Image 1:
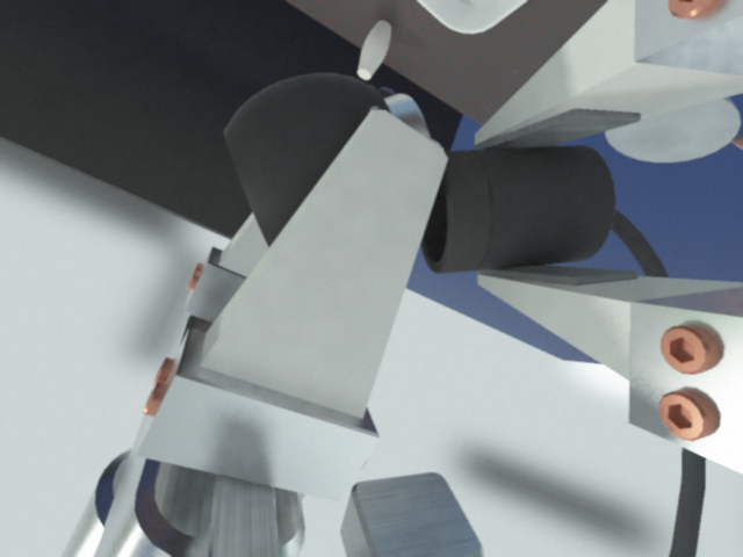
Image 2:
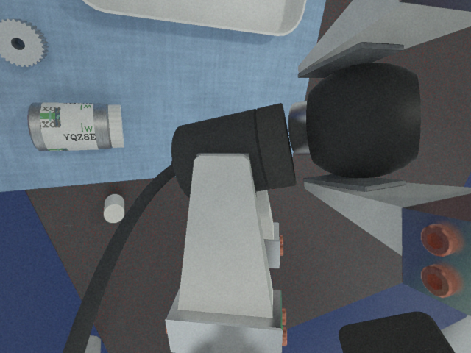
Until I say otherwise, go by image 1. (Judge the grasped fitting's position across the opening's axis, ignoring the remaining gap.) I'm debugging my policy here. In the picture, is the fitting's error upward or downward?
Upward
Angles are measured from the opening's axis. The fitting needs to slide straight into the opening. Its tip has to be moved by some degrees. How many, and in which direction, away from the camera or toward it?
4 degrees, toward the camera.
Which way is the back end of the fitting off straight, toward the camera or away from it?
Toward the camera, by 4°.
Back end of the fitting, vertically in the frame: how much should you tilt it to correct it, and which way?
15°, up
